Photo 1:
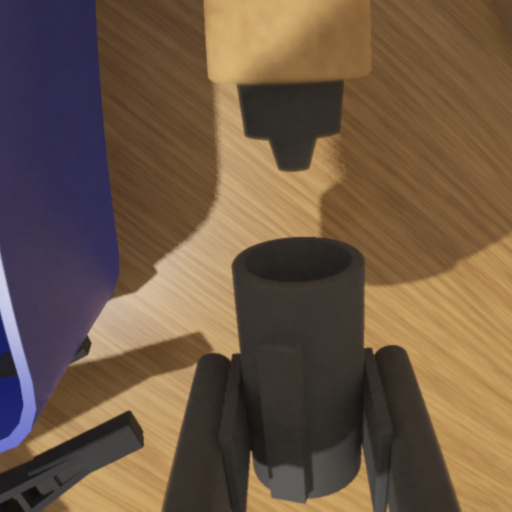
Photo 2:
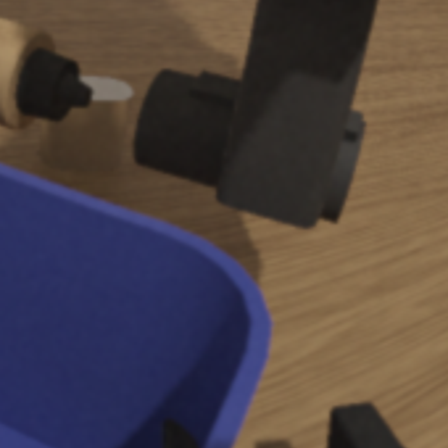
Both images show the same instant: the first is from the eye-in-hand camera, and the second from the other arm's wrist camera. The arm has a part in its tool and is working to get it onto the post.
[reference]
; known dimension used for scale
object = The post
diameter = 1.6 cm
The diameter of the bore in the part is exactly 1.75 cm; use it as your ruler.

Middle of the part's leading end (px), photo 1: (298,259)
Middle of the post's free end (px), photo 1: (294,168)
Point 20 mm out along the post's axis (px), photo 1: (299,287)
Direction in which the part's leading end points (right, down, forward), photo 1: [-0.04, -0.94, -0.34]
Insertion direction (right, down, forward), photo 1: [-0.04, -0.94, -0.34]
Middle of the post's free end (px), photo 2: (88,97)
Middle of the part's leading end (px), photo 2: (151,116)
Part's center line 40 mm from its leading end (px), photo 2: (335,168)
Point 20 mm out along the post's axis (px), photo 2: (174,122)
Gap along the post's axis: 15 mm
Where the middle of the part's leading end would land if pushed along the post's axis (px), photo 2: (88,97)
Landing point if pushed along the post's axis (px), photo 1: (294,168)
